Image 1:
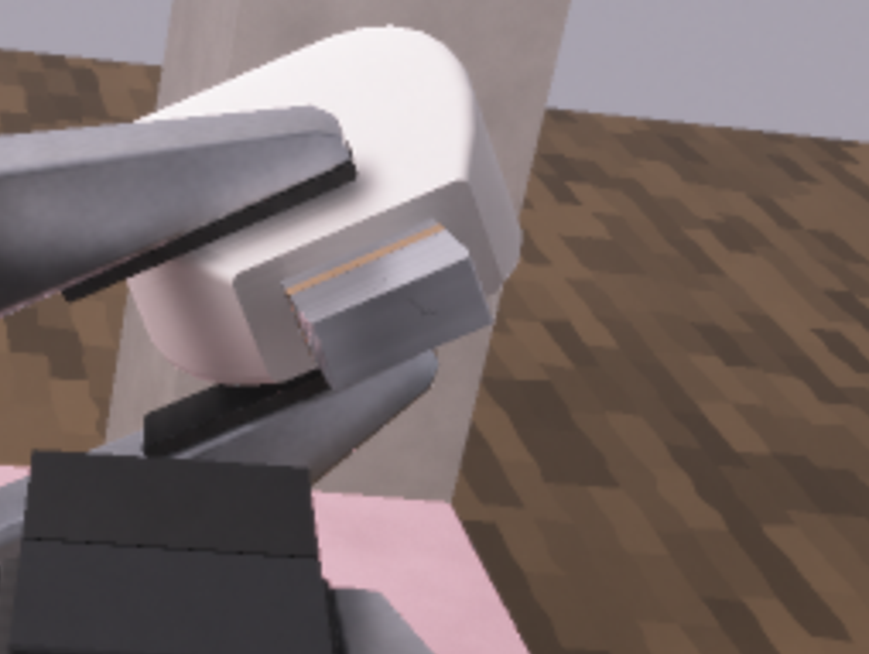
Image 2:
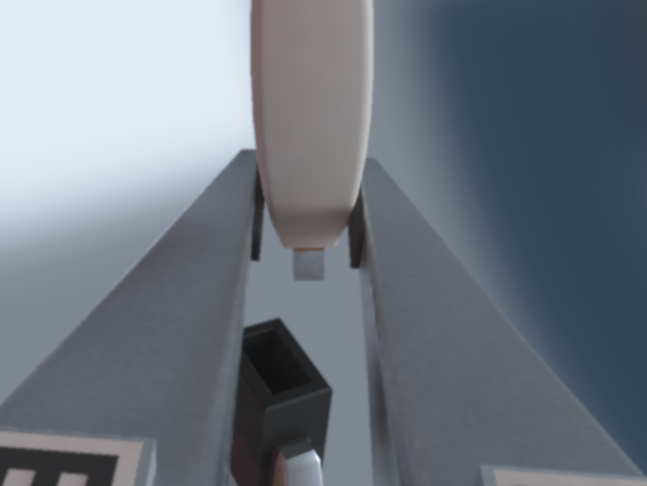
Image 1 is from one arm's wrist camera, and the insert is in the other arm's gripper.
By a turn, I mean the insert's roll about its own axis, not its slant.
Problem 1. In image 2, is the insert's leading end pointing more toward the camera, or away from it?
away
